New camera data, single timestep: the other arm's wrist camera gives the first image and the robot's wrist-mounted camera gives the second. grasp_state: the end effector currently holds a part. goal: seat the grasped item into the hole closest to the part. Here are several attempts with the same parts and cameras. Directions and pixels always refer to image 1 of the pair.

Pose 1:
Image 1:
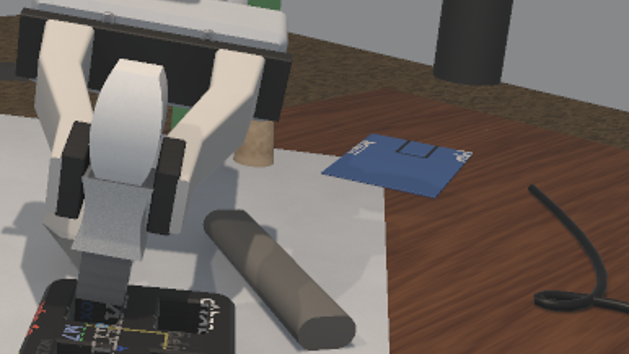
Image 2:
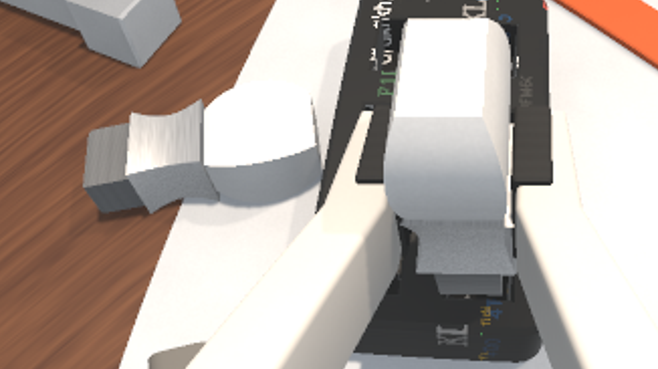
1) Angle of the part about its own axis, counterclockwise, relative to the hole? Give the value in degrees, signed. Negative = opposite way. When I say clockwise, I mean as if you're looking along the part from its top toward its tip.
0
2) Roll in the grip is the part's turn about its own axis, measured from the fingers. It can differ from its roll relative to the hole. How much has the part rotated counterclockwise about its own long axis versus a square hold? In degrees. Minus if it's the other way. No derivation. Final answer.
0
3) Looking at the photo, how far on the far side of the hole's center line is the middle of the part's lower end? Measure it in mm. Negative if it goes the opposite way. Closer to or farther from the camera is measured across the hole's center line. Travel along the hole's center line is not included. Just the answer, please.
1.7

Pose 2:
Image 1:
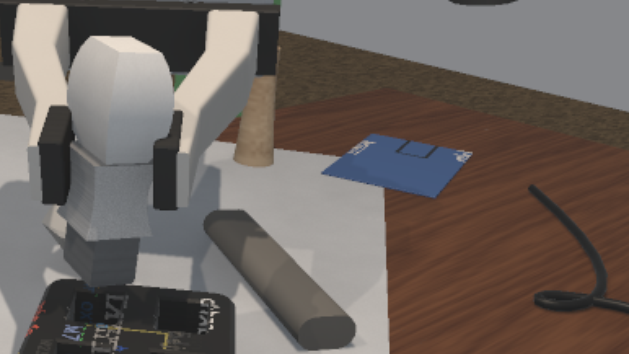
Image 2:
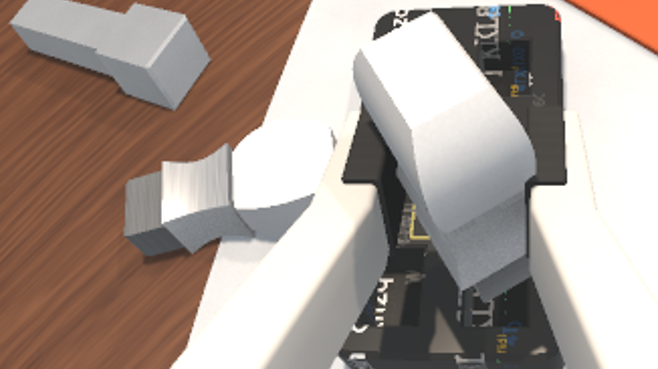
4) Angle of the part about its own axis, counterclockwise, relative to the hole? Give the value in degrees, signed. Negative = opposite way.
32
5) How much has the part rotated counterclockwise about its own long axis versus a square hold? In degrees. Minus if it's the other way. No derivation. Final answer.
32
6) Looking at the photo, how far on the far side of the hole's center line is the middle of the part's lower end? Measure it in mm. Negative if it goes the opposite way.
-2.2

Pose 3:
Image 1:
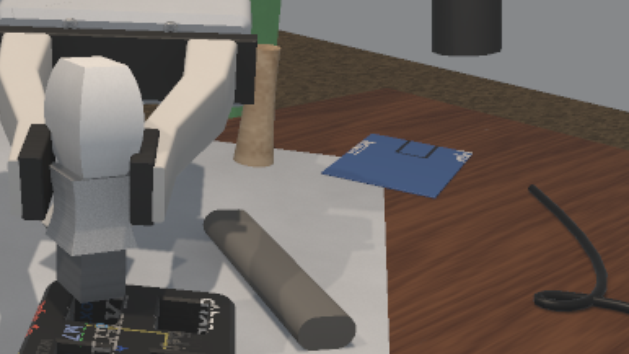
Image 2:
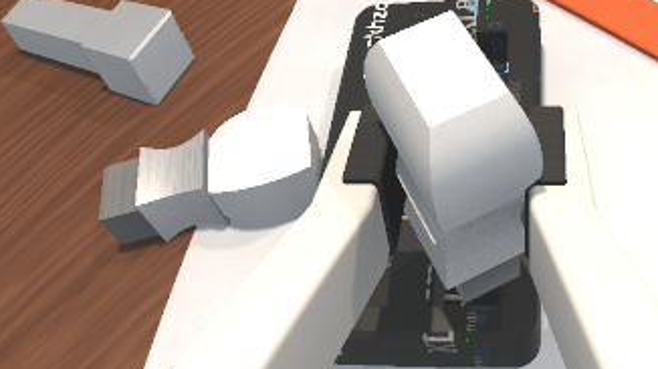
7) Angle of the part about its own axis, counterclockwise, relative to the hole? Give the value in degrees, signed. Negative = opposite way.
30
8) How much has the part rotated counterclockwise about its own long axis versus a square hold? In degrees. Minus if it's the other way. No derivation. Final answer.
30
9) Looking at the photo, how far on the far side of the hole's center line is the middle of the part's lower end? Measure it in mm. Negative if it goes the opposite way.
0.7

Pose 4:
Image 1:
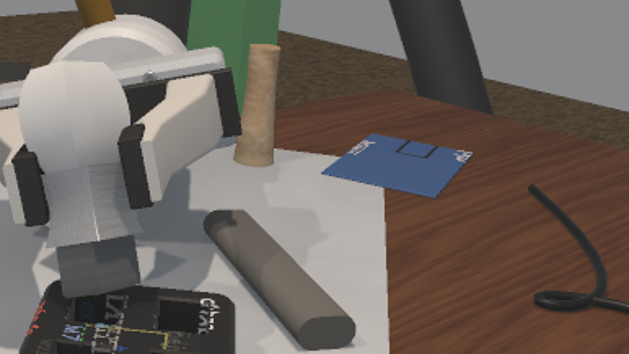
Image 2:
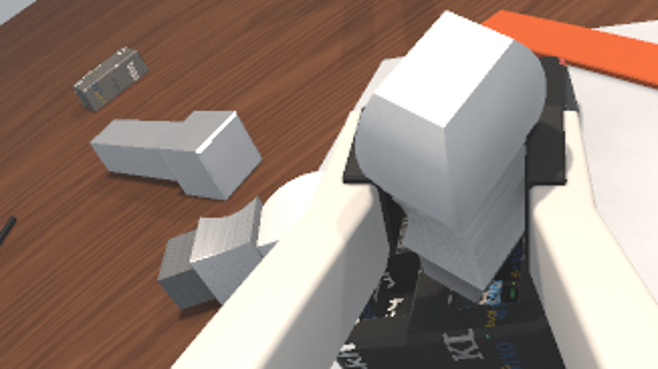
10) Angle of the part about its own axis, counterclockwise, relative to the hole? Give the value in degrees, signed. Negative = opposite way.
-30
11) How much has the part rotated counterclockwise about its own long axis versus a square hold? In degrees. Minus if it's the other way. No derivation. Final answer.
-30
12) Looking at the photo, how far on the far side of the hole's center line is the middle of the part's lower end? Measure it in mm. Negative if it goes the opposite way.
-0.2
